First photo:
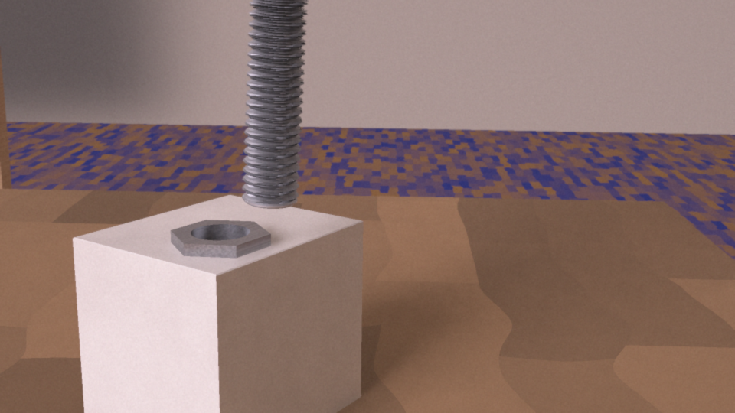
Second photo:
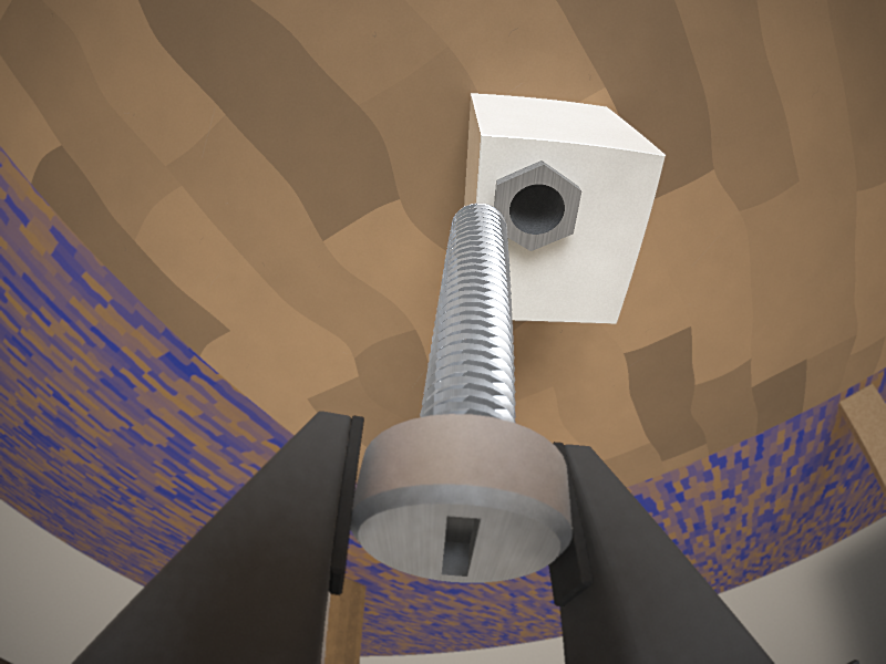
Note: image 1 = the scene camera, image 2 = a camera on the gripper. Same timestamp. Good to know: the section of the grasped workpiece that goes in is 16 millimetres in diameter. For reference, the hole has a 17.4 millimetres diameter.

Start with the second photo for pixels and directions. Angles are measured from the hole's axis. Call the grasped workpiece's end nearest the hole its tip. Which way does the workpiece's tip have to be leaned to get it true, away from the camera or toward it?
Toward

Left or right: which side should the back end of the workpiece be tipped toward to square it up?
Right

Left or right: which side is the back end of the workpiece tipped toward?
Left
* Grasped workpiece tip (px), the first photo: [270, 200]
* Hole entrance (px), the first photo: [220, 232]
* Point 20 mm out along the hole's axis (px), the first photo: [218, 165]
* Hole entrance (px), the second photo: [537, 209]
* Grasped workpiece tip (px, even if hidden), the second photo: [478, 227]
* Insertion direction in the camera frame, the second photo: [0.01, -0.66, 0.76]
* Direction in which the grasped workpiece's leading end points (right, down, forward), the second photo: [0.09, -0.64, 0.76]
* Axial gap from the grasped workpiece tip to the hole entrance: 12.3 mm
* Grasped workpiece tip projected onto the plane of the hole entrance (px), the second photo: [476, 208]
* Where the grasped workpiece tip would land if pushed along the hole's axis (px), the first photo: [270, 242]
